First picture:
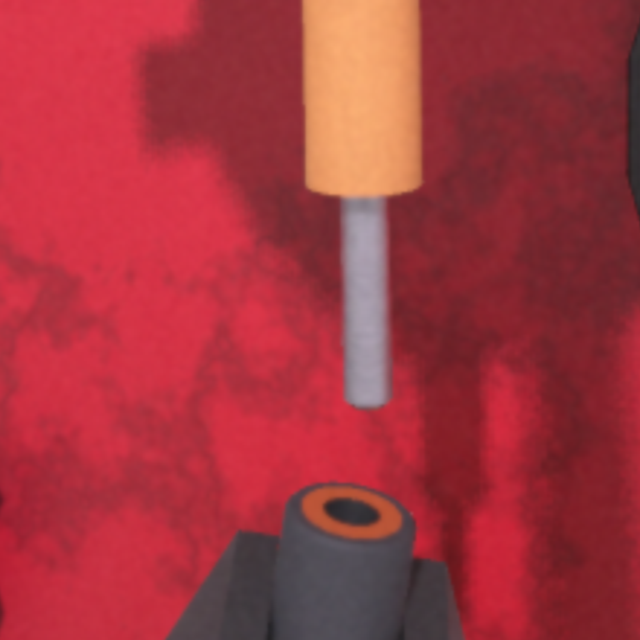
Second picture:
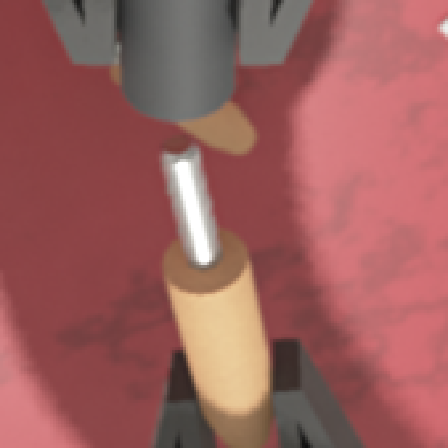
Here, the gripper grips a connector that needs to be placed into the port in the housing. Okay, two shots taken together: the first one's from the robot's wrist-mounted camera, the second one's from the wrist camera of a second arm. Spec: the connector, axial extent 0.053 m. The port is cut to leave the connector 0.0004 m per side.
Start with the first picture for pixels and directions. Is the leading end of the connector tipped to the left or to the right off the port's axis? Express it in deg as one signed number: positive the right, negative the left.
10

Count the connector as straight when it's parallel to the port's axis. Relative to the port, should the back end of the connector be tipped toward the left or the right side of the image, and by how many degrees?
Toward the right side, 10 degrees

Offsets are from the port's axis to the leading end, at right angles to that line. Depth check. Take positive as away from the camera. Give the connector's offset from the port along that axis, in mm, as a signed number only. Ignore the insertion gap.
+1

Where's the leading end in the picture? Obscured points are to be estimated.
[368, 404]

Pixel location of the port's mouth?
[351, 512]

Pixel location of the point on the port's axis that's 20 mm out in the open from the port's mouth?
[389, 268]

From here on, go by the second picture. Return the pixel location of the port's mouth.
[177, 85]

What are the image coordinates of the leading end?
[177, 145]

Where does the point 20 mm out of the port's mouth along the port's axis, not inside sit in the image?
[177, 227]

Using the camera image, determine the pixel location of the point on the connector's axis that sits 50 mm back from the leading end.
[243, 421]

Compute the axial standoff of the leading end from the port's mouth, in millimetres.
9 mm

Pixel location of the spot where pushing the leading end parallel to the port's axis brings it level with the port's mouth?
[177, 80]

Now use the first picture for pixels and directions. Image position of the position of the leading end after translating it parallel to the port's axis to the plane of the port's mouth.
[352, 507]

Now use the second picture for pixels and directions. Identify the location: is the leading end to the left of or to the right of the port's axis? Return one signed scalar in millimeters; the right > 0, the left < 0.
0
